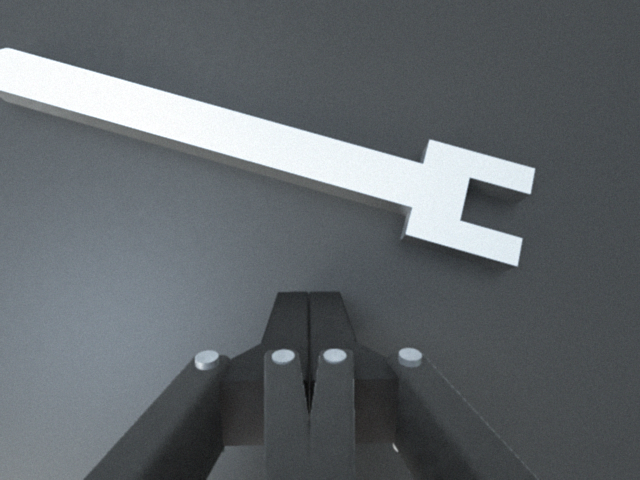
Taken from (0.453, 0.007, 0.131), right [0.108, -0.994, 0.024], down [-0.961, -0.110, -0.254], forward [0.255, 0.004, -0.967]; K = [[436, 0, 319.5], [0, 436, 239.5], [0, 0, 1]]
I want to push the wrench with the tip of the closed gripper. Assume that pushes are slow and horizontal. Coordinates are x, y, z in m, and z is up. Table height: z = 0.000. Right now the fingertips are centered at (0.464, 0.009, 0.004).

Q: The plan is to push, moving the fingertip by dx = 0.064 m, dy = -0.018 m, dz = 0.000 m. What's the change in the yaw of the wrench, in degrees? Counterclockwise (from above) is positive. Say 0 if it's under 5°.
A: 21
